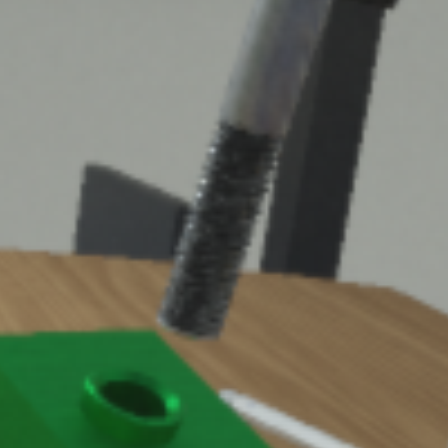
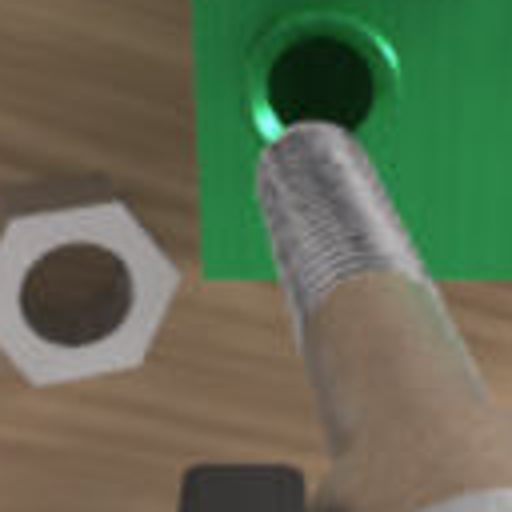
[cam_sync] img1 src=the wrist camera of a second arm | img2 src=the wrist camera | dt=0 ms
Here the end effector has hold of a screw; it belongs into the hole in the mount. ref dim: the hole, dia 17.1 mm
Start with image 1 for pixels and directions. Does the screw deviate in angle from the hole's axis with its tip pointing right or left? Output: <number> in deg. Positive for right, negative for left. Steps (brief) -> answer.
Tip at (188, 327)
50 mm back along its center line: (252, 125)
If it were straight, that would be at (270, 136)
The difference has a component of 20.8 px left
At about 4.62 px/mm, that's 20.8 / 4.62 = 4.5 mm
Its tail end leans asin(4.5 / 50) = 5° that way, so its tip points right
=> 5
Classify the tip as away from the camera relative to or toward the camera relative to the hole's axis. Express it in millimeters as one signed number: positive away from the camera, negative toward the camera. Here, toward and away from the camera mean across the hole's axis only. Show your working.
Image 1: tip at (188, 327), hole at (137, 393)
Image 2: tip at (311, 173), hole at (320, 94)
Let g be the gap along the axis, d the offset away from image 1's camera, and s the offset to the right in image 1
s ≈ 5.1 mm
In image 1 it looks 18.6 mm out along the axis: 0.88 g + 0.48 d = 18.6
In image 2 it looks -1.6 mm across the axis (right is positive): 0.68 d - 0.74 s = -1.6
Solving: g = 19.4 mm, d = 3.2 mm
=> 3.2
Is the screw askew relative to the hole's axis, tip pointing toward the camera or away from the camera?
Toward
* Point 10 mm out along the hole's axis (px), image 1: (151, 358)
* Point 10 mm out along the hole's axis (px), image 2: (321, 113)
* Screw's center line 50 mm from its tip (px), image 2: (375, 337)
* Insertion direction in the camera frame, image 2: [0.00, -0.41, 0.91]
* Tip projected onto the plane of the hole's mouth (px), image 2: (311, 131)
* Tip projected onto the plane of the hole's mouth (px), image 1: (159, 395)
